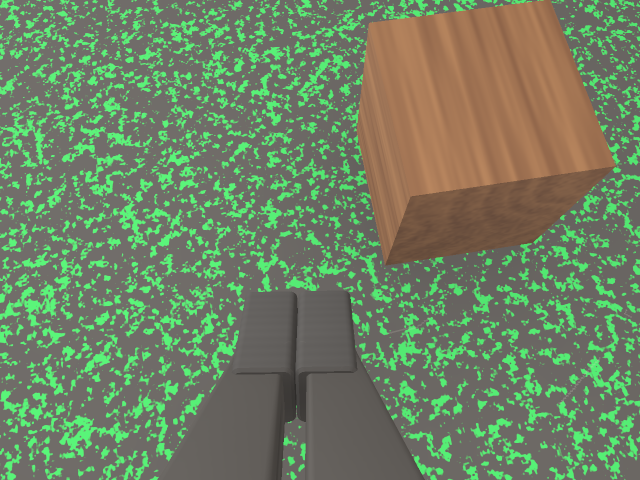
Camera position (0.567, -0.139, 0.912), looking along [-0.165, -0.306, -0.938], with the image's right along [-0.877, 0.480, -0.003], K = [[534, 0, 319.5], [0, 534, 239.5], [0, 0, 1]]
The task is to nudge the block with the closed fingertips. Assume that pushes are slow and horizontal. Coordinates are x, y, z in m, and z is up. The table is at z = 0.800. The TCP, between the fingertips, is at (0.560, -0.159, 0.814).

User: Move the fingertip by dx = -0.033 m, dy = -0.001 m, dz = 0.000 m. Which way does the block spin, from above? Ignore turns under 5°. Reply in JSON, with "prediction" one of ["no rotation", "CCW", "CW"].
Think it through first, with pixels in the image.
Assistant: The push goes from (298, 315) to (441, 233).
In the image, it goes mostly right.
The center of mass is at (459, 144). Projected to the push's height, it's at (454, 155).
The push's line passes below the center of mass.
Pushing right, below the center of mass, turns it counterclockwise.
Answer: {"prediction": "CCW"}
